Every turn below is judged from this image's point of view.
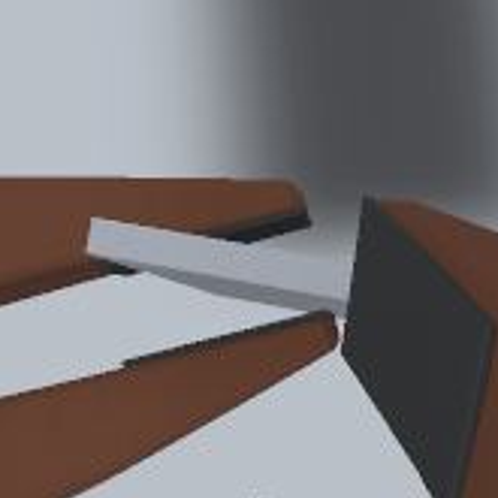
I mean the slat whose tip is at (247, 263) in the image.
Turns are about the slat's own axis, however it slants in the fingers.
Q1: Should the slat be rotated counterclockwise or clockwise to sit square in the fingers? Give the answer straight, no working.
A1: Counterclockwise
